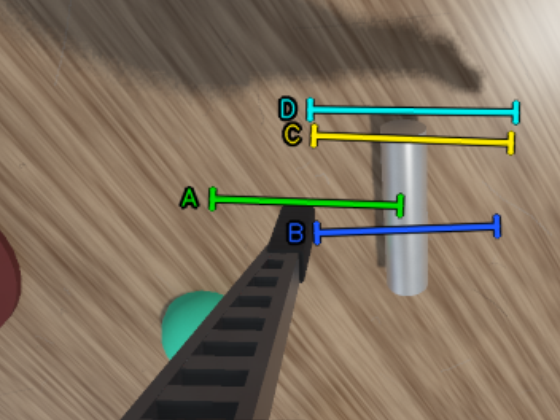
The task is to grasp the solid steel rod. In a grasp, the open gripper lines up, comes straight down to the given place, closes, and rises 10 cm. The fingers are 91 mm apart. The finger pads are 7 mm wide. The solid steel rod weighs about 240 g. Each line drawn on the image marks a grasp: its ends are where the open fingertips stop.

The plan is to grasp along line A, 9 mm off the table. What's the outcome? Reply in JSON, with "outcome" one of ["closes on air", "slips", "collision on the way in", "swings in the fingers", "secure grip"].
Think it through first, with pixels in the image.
Open fingertips: [212, 198] and [400, 205]
Way in: a finger hits the solid steel rod at [406, 210].
Answer: {"outcome": "collision on the way in"}
